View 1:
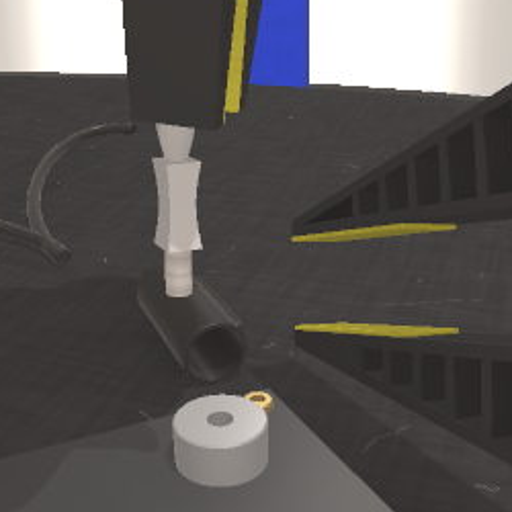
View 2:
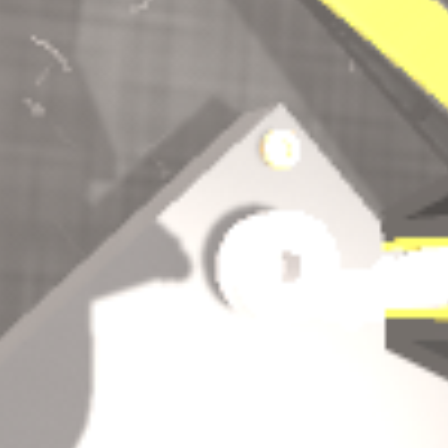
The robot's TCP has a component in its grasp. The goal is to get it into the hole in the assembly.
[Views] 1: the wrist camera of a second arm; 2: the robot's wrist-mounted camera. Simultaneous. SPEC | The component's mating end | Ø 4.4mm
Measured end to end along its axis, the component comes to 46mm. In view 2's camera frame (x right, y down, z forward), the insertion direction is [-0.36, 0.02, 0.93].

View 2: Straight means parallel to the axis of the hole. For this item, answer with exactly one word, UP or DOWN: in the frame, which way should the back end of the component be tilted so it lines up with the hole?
DOWN

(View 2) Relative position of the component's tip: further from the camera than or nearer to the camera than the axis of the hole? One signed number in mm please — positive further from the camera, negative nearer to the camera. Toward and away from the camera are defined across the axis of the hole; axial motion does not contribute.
-4

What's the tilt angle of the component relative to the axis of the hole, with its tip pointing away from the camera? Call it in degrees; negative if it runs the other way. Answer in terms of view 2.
0.6

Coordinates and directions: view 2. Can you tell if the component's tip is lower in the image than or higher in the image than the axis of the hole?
Lower

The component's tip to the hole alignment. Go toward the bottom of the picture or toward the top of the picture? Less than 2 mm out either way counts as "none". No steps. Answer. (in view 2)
Up
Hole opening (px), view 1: (220, 418)
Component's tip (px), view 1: (179, 292)
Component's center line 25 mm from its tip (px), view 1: (176, 144)
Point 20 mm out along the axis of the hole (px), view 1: (216, 324)
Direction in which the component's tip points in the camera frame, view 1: [-0.01, 0.95, 0.30]
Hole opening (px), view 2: (287, 266)
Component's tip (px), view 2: (327, 305)
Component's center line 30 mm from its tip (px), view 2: (414, 282)
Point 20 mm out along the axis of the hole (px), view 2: (335, 265)
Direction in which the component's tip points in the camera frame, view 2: [-0.35, 0.13, 0.93]
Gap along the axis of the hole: 28 mm
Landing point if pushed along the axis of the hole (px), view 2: (261, 303)
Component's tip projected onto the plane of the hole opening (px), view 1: (187, 432)
